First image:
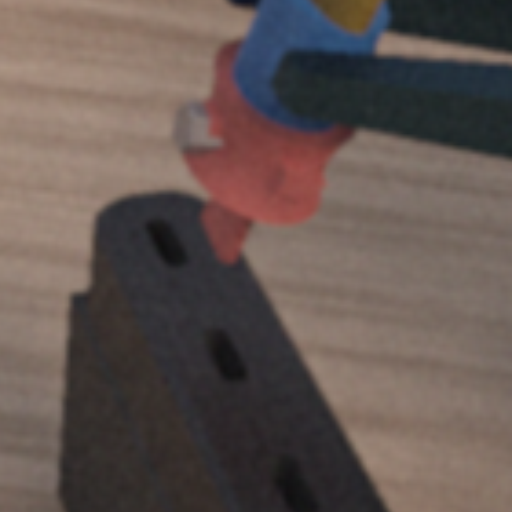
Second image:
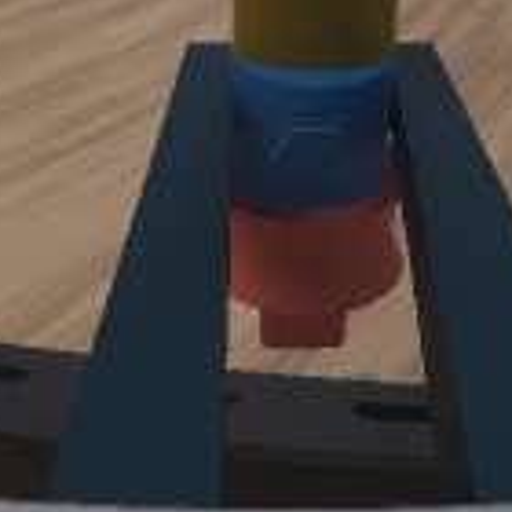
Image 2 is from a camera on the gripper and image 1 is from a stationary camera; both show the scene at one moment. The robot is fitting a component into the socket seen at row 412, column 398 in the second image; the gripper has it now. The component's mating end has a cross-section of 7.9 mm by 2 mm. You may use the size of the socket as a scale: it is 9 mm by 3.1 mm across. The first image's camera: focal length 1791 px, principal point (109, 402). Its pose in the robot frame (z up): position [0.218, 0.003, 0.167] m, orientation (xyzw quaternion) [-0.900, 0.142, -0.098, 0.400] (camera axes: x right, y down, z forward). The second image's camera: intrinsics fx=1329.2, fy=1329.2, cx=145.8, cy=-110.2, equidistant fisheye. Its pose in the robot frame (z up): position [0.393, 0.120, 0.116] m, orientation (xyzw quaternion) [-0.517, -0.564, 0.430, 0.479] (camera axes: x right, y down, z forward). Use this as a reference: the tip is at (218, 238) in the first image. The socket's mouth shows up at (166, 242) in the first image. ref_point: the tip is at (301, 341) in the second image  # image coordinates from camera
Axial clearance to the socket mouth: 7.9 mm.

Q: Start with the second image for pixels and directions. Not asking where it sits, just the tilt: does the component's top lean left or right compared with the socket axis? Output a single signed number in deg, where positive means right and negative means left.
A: -4
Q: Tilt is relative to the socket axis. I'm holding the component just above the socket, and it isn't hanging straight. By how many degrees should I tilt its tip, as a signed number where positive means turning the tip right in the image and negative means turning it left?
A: -4°
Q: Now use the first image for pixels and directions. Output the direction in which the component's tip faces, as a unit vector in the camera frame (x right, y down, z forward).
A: [-0.31, 0.69, 0.66]
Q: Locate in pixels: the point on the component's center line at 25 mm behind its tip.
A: (309, 43)
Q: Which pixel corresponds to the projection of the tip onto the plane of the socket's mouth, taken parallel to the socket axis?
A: (210, 298)
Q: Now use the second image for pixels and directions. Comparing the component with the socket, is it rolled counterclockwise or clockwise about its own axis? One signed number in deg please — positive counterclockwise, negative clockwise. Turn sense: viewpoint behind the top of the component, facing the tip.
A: 0
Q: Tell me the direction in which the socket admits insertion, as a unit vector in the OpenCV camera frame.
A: [-0.10, 0.98, 0.17]
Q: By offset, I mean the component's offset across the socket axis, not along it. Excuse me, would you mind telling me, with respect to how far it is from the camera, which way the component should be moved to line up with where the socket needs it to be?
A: Farther from the camera
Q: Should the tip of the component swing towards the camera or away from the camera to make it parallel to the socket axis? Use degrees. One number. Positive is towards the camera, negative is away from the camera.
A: 14
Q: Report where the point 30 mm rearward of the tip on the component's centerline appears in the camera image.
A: (313, 58)
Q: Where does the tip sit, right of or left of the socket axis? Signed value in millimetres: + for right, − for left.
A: -10.1
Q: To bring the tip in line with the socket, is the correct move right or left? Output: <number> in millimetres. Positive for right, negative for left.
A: 10.1
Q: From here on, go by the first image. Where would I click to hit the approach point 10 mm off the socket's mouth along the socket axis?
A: (174, 167)
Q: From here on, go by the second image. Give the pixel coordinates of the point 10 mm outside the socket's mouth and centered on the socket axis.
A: (416, 322)
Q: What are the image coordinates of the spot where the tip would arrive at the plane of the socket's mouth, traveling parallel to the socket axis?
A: (289, 413)
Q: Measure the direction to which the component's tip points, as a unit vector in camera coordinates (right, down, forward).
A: [0.03, 0.92, 0.38]
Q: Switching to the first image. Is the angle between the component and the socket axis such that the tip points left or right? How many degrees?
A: Left, 14°
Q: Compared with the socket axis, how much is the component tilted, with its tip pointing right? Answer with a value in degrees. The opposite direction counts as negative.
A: -14
